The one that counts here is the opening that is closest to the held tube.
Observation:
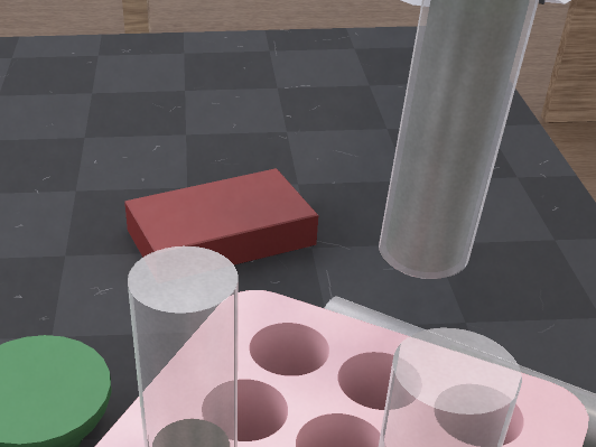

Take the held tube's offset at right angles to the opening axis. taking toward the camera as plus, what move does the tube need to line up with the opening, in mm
+3.0 mm
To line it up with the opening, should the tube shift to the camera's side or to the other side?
the camera's side
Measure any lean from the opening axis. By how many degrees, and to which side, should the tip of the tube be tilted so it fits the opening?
2° to the right
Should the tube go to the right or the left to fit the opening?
It should go to the left.
